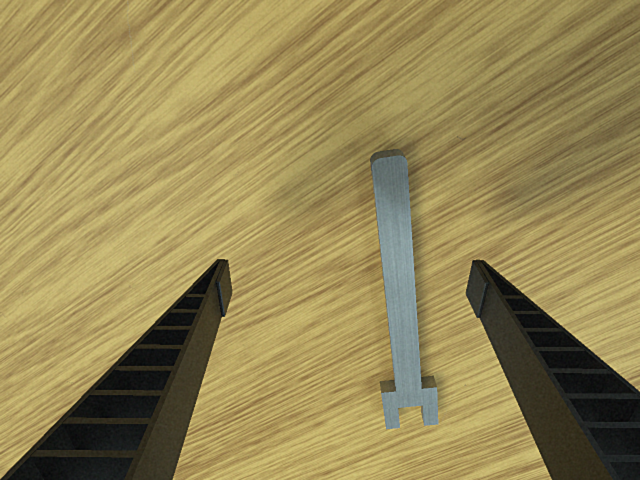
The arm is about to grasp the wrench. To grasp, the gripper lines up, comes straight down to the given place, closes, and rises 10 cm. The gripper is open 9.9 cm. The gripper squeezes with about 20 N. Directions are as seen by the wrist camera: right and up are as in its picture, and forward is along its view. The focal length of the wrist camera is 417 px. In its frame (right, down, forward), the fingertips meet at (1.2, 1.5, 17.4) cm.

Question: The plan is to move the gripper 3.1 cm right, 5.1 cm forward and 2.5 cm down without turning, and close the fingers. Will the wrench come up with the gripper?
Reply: Yes.
